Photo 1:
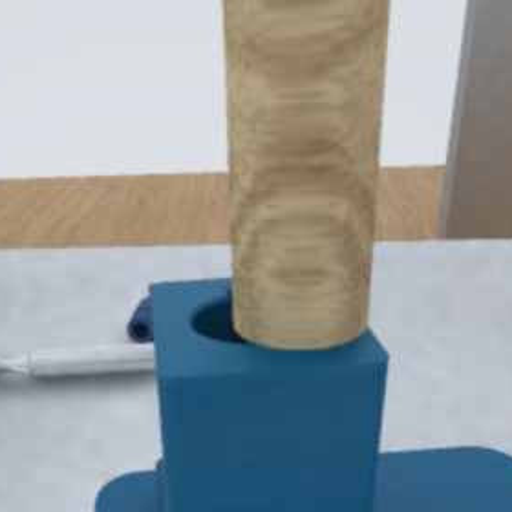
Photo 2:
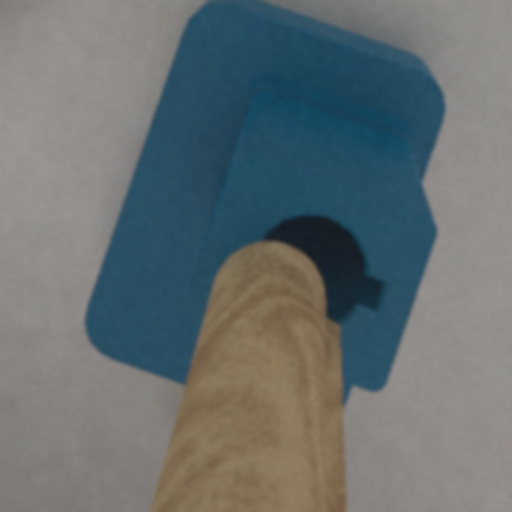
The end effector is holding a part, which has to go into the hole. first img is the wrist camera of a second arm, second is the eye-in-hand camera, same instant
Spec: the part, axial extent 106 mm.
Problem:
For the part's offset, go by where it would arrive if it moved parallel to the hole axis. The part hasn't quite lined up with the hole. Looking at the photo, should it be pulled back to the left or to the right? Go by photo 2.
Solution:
It should be pulled back to the right.

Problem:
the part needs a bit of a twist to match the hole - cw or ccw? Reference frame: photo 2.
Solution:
ccw

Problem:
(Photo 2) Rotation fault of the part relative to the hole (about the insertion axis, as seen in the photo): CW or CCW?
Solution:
CW

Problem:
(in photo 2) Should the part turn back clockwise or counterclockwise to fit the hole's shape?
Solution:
counterclockwise

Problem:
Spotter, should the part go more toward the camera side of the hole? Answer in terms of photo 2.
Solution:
Yes
